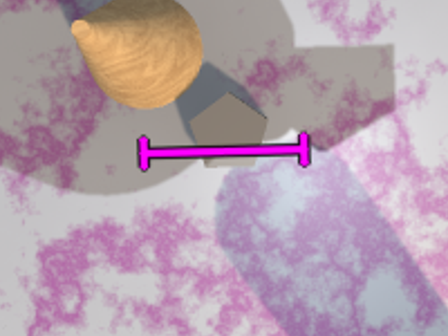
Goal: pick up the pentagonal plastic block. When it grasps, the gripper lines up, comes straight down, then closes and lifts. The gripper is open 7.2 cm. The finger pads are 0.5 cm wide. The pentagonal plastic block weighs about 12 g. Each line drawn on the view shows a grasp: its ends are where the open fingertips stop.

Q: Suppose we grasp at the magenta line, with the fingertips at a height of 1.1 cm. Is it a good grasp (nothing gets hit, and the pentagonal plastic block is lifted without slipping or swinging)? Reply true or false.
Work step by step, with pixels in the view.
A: Open fingertips: [143, 153] and [304, 149]
Way in: clear.
The fingers overlap it by 0.7 cm from their tips.
Width at the pads: 2.6 cm
Once gripped, the pads press on it about 20° from head-on.
Weight: about 12 g
Center of mass: [229, 132], 0.8 cm horizontally from the middle of where it's gripped
The pads can hold that.
Answer: true
